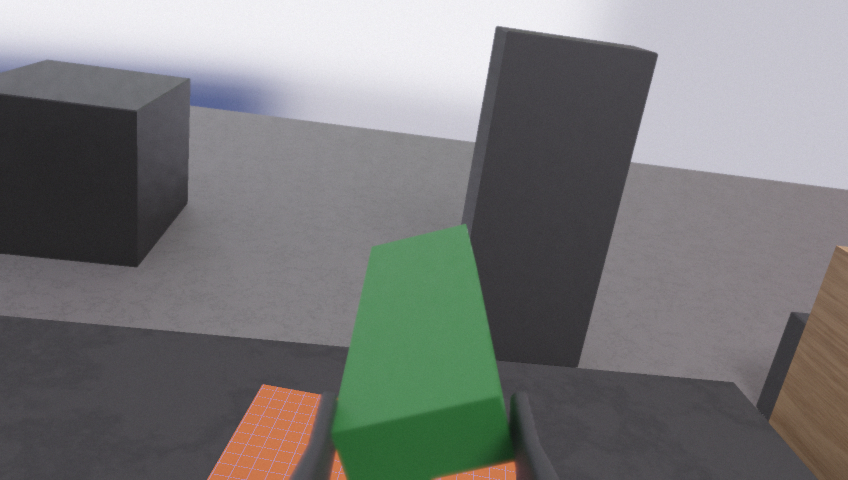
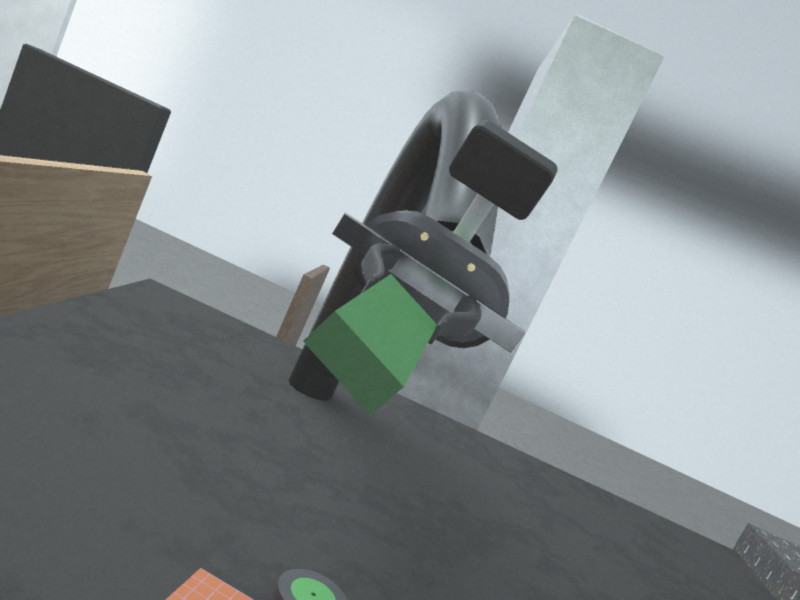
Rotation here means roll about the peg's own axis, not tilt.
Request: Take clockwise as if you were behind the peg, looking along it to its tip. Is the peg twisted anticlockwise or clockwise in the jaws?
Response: anticlockwise
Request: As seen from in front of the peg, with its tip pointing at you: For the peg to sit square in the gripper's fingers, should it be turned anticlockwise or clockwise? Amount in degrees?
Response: anticlockwise, 14°
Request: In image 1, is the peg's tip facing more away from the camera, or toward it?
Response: away
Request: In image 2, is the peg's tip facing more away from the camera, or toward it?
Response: toward
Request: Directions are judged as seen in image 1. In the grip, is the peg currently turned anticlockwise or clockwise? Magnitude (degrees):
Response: anticlockwise, 14°
